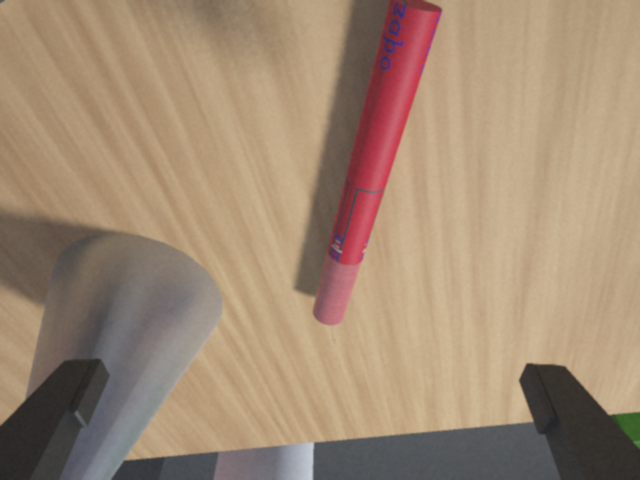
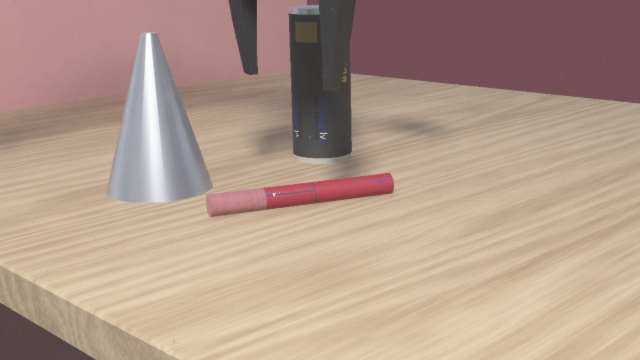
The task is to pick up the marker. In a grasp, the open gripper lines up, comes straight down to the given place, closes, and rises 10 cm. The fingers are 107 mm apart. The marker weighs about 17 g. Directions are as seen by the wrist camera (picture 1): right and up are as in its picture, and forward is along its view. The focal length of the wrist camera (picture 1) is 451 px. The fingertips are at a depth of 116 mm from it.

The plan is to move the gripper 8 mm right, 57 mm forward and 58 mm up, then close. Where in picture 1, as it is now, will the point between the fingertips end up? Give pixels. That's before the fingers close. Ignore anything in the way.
(335, 174)

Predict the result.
It's held firmly, and lifts cleanly.
